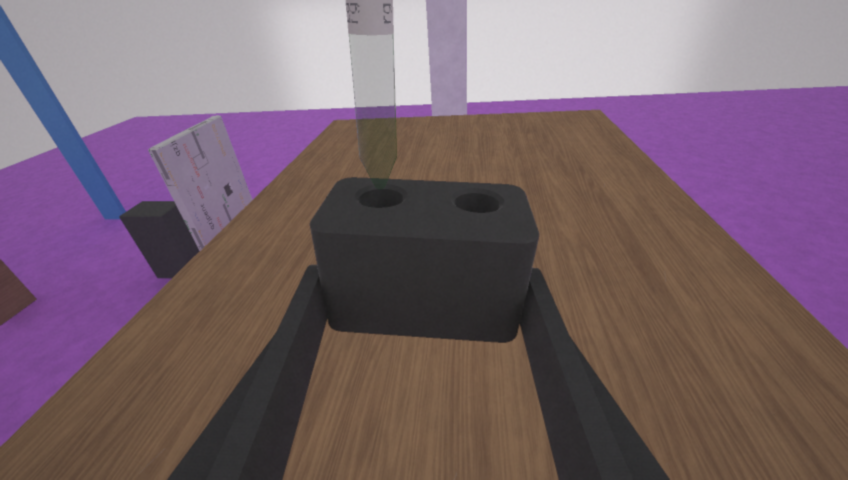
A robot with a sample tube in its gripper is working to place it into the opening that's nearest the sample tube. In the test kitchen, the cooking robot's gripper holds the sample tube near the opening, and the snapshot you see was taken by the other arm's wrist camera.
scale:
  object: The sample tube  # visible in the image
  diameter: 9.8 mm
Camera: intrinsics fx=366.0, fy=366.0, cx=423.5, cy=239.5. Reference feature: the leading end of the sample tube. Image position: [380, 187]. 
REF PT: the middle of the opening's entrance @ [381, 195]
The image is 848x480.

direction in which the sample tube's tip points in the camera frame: [-0.01, 0.83, 0.55]
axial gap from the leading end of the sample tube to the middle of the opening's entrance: 3.2 mm
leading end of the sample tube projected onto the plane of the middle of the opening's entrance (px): [380, 197]
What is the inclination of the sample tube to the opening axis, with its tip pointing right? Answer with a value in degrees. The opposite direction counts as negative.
0
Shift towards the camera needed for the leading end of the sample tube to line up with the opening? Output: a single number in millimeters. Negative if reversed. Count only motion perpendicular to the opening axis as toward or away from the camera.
-1.6
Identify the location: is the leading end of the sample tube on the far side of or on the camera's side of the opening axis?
camera's side
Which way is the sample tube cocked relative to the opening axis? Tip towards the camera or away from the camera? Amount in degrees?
0°
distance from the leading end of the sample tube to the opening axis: 1.6 mm
